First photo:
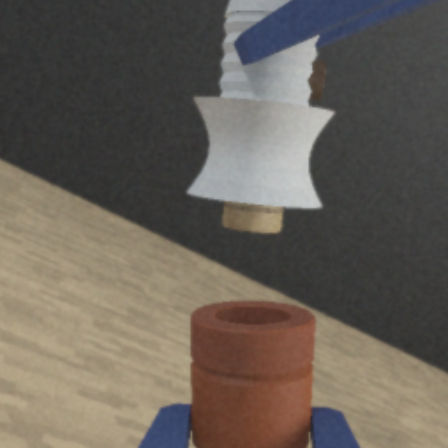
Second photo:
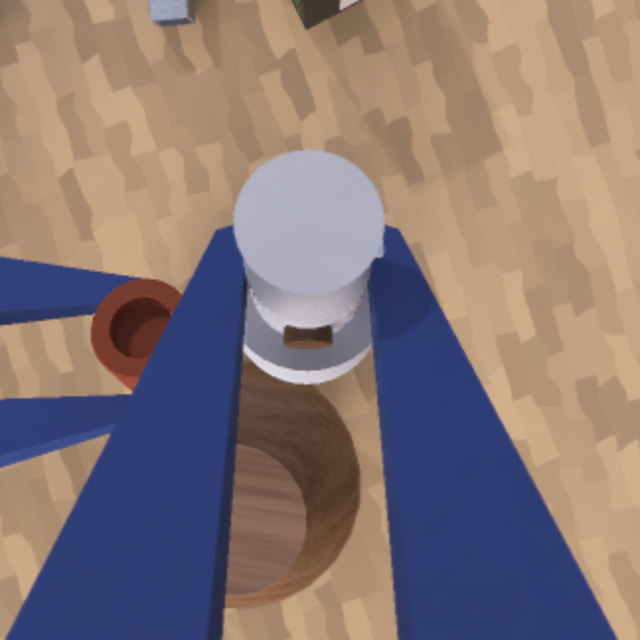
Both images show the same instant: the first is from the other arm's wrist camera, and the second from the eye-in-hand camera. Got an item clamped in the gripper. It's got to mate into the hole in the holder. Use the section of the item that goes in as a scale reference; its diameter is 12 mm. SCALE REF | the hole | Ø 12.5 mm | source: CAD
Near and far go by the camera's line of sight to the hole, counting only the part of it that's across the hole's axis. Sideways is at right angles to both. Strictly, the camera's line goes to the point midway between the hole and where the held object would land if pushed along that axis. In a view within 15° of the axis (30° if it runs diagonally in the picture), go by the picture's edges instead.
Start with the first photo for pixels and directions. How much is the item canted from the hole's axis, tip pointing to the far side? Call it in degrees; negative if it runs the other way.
-1
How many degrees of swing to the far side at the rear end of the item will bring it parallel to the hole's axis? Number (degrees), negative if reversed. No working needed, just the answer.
-1
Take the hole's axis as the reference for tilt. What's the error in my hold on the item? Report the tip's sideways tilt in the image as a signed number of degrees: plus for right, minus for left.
-5°
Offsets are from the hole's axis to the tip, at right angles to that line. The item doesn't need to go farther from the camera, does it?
No, it doesn't.
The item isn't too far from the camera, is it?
Yes, it is.
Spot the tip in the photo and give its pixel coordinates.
[251, 228]
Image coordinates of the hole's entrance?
[253, 314]
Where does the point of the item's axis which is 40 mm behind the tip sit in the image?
[273, 13]
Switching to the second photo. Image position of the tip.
[305, 311]
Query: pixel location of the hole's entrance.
[141, 326]
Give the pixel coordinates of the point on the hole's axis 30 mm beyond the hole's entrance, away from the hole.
[104, 279]
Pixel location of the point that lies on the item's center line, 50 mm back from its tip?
[308, 233]
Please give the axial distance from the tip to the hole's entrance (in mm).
9.8 mm
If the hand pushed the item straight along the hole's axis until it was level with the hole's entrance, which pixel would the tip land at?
[306, 325]
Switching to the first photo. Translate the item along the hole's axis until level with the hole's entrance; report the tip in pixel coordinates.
[250, 275]
